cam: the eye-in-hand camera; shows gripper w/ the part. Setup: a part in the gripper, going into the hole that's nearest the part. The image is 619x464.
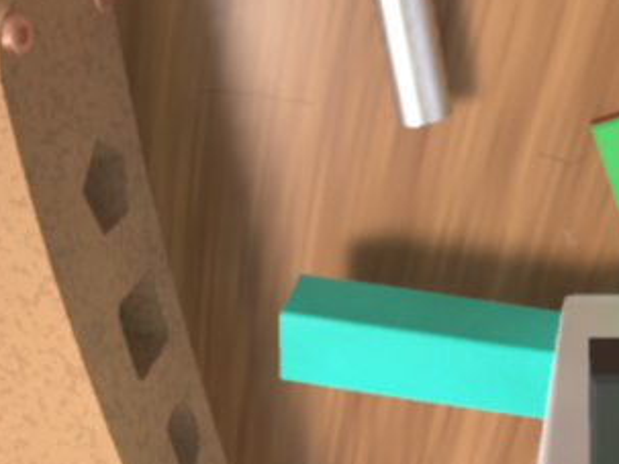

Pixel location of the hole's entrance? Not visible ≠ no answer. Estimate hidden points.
(145, 324)
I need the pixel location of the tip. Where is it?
(291, 325)
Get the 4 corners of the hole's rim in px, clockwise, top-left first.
(151, 265), (171, 337), (140, 385), (116, 309)
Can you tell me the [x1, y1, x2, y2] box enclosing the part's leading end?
[280, 270, 302, 381]
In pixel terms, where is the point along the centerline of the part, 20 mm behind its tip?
(403, 342)
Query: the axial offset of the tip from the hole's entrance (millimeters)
30
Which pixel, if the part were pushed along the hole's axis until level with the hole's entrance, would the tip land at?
(142, 328)
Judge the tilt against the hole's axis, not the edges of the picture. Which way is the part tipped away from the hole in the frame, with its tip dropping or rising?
rising
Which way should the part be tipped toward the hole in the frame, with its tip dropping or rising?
dropping
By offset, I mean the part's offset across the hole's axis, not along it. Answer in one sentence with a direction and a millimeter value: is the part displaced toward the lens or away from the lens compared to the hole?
It is displaced 1 mm toward the lens.
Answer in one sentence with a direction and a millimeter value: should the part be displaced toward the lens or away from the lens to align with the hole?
It should be displaced 1 mm away from the lens.
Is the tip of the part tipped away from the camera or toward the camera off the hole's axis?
Toward
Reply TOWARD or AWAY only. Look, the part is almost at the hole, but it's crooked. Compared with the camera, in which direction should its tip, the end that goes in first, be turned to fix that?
AWAY
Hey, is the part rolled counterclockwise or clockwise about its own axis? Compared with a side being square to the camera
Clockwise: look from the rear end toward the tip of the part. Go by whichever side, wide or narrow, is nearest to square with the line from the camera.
Counterclockwise
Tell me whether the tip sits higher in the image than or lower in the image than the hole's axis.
Lower
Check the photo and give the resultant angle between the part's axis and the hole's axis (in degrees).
11.2
